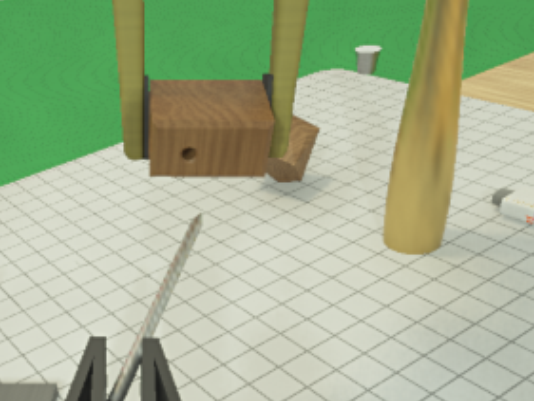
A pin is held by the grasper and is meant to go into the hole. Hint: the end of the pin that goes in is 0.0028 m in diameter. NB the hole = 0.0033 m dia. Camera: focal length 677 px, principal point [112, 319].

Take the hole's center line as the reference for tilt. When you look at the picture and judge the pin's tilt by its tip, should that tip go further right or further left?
The tip should go further left.

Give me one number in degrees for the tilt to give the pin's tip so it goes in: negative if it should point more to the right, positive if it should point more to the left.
+18°
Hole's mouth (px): [188, 155]
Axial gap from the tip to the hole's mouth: 12.9 mm
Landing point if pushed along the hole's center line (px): [197, 182]
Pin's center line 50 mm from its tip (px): [130, 367]
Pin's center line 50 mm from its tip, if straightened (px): [222, 379]
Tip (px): [201, 213]

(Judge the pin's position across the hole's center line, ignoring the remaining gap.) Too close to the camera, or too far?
Too far.

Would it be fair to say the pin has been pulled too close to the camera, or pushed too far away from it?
pushed
